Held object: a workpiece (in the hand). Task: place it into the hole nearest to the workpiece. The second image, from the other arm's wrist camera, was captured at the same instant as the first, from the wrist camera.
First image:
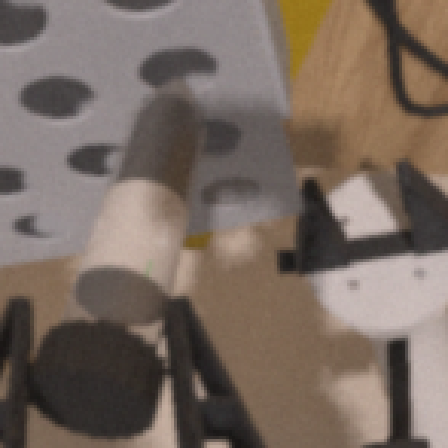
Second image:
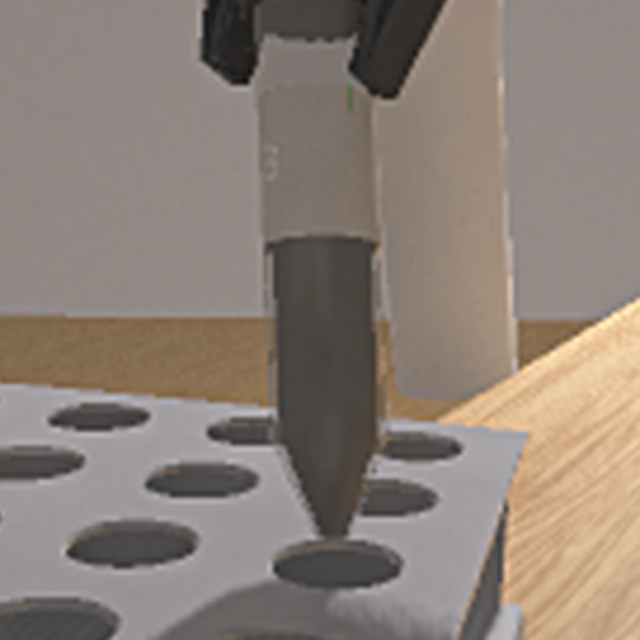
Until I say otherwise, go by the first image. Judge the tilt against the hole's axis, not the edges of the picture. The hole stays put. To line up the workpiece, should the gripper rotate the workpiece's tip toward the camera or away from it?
Rotate the tip 18° toward the camera.

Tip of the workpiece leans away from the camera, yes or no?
Yes

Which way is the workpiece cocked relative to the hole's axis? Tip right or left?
Right

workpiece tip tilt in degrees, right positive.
12
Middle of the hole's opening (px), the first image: [179, 73]
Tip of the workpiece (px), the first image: [178, 85]
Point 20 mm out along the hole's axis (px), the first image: [185, 133]
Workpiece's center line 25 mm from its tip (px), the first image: [163, 142]
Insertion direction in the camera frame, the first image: [0.00, -0.83, 0.56]
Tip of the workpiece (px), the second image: [334, 543]
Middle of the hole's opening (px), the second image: [337, 563]
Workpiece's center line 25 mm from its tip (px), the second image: [328, 395]
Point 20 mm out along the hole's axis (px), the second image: [339, 450]
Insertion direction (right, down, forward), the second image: [-0.07, 0.94, 0.32]
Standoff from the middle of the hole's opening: 3.6 mm
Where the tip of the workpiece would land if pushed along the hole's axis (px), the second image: [333, 563]
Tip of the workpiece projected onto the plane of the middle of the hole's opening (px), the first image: [177, 74]
